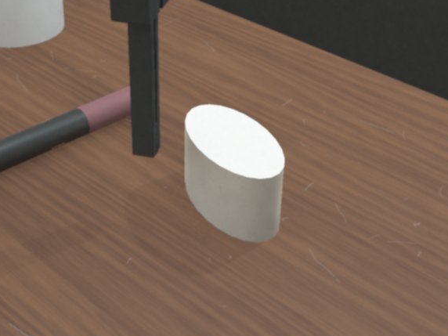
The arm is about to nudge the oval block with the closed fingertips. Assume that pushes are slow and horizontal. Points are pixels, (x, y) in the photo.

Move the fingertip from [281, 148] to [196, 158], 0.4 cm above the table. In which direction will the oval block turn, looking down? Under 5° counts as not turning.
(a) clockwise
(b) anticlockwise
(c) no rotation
b
